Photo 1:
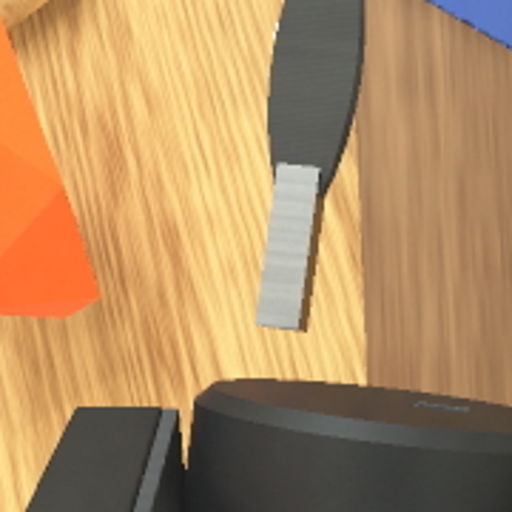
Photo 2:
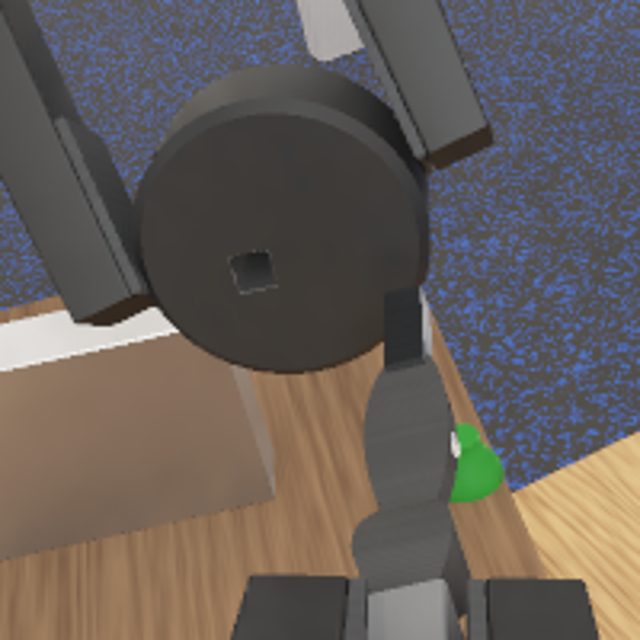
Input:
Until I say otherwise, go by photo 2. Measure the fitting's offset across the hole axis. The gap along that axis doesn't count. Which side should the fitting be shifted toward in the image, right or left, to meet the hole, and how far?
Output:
Left, 21 mm
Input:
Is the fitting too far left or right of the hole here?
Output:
right
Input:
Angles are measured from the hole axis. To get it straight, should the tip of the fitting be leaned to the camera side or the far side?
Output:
Lean it 3° to the far side.
